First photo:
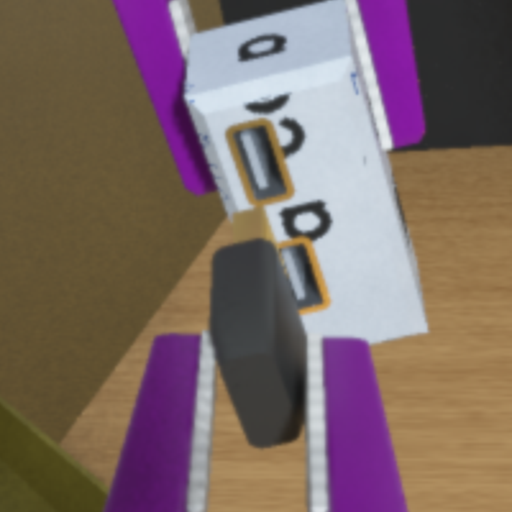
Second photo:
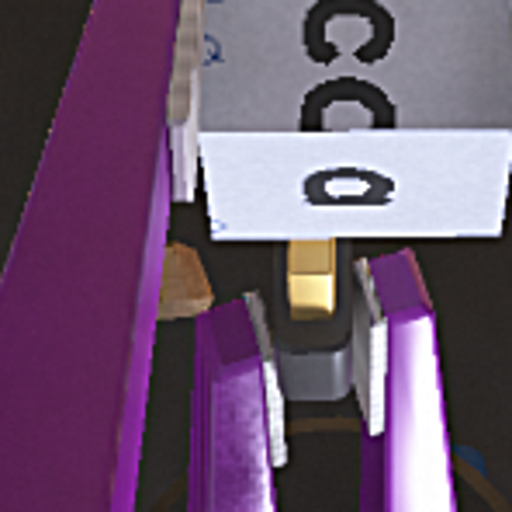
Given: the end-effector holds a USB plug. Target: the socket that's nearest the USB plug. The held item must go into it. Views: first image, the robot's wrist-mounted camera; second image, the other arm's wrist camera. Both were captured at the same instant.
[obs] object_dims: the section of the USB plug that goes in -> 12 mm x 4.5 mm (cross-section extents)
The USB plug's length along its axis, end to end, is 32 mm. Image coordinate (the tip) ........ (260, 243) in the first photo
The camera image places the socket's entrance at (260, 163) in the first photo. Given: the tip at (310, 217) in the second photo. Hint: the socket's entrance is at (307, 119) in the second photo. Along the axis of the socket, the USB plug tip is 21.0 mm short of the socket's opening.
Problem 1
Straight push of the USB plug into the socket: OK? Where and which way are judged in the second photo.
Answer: Yes. It's lined up and straight, so slide it straight in.

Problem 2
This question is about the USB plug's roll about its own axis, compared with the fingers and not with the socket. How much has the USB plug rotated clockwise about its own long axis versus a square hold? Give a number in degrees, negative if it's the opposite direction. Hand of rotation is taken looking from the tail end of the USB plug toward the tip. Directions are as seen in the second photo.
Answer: -17
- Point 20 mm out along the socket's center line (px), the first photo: (260, 240)
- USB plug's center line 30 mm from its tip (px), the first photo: (260, 388)
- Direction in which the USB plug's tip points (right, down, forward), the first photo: [-0.06, -0.57, 0.82]
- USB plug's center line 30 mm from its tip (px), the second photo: (316, 329)
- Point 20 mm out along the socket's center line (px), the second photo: (310, 211)
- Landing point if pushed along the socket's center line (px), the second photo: (306, 121)
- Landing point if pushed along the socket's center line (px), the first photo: (260, 162)

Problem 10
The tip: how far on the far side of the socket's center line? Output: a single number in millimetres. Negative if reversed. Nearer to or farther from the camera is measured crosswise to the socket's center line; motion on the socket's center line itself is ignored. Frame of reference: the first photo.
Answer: 0
